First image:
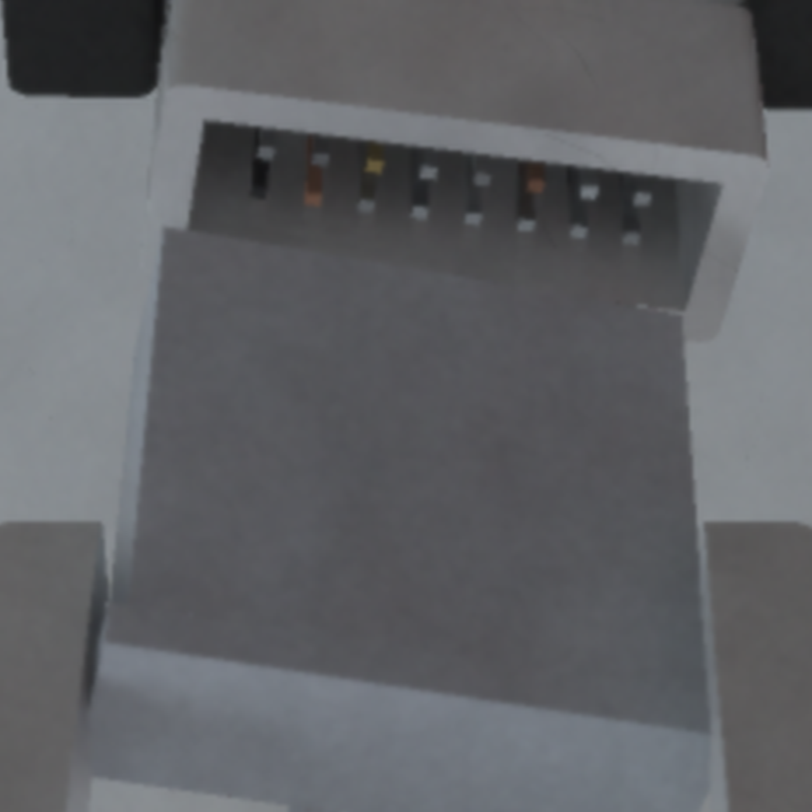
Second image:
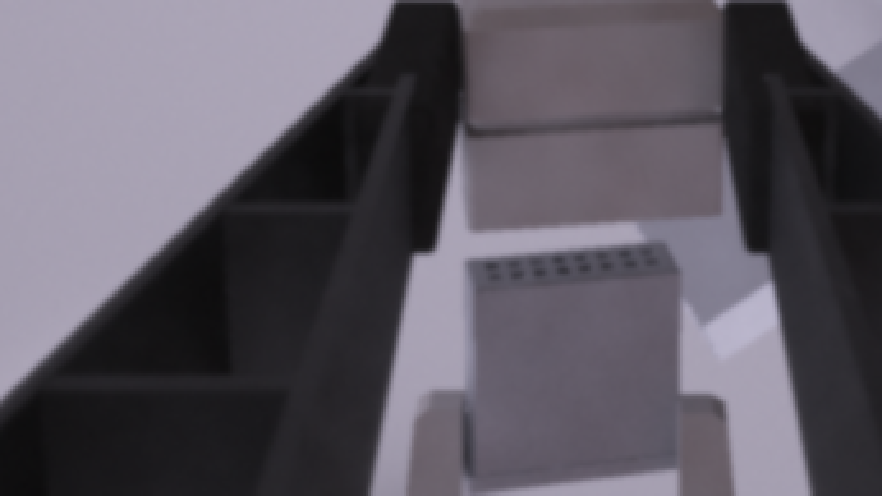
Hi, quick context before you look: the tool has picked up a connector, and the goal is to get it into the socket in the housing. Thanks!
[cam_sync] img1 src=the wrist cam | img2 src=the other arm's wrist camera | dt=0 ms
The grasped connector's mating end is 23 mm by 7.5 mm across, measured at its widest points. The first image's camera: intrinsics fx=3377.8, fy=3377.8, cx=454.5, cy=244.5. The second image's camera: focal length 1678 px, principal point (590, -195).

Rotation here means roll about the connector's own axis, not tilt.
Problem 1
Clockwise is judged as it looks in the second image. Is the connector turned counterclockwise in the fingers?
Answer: Yes
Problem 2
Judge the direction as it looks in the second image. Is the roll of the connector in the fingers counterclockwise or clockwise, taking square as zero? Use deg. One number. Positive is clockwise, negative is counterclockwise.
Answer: -13
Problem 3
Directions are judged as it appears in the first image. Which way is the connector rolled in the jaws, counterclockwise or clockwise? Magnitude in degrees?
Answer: Clockwise, 13°
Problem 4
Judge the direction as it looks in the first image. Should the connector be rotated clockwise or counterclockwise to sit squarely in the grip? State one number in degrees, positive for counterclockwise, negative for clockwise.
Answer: 13
